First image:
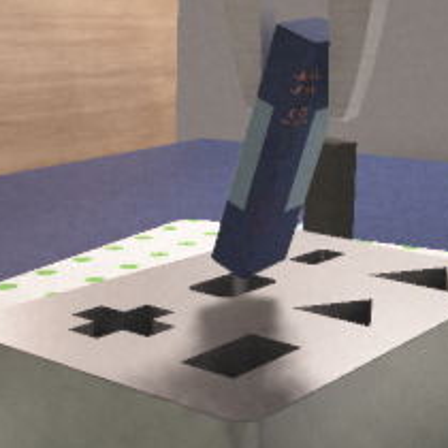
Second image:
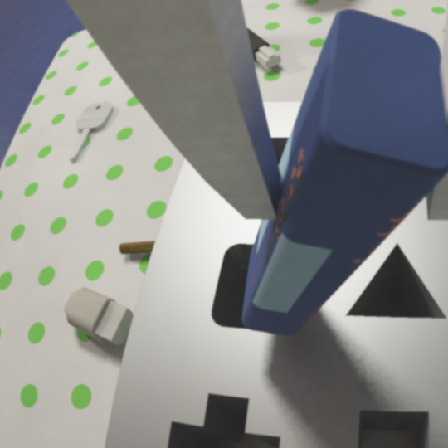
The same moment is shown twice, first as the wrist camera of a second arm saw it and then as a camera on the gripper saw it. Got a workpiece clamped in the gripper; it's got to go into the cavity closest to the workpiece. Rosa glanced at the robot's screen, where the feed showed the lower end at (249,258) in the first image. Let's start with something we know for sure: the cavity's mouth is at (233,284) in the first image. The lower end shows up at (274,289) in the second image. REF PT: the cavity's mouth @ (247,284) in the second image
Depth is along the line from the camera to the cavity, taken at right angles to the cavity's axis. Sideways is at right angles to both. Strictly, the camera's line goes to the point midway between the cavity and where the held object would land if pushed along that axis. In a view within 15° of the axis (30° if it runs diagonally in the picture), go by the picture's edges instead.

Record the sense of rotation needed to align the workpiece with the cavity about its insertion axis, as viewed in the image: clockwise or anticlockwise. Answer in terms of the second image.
clockwise
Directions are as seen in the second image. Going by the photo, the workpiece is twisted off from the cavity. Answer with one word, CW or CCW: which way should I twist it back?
CW
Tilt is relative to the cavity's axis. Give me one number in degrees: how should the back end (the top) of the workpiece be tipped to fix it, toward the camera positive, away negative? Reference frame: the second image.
-16°
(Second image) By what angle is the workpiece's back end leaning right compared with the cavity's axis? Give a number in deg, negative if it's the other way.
15
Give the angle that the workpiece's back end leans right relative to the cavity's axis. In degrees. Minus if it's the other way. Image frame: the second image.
15
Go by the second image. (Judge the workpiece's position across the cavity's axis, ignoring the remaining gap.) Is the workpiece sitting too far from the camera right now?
No
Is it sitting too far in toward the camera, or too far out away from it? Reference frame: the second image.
Too far in toward the camera
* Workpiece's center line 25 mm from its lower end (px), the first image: (268,194)
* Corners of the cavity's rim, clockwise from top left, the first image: (182,288), (237,270), (282,280), (227,299)
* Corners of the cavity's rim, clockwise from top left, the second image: (226,242), (284,244), (271,331), (208,325)
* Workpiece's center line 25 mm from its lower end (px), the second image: (291,256)
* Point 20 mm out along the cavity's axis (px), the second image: (230,252)
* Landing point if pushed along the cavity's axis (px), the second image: (282,307)
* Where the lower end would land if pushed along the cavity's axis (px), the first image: (248,295)
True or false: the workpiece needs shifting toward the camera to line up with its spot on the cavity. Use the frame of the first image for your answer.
False
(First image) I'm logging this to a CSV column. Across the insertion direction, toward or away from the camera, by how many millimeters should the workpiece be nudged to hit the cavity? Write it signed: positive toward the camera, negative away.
-13
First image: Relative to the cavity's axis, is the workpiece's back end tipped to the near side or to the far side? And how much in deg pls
Near side, 18 deg
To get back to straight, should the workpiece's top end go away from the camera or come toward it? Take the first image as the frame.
Away
